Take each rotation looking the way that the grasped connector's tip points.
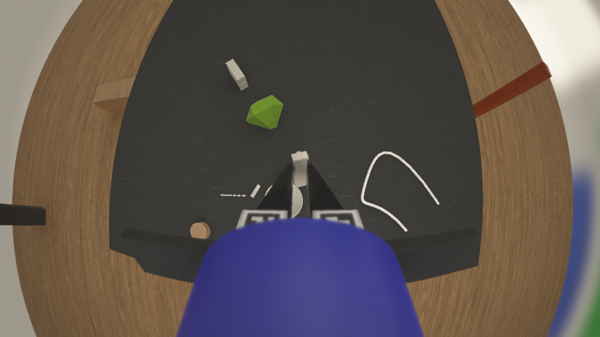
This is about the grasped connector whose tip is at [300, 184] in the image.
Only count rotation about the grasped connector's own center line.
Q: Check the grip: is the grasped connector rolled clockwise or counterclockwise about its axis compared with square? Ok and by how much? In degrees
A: 16 deg counterclockwise

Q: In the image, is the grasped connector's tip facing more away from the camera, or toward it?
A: Away
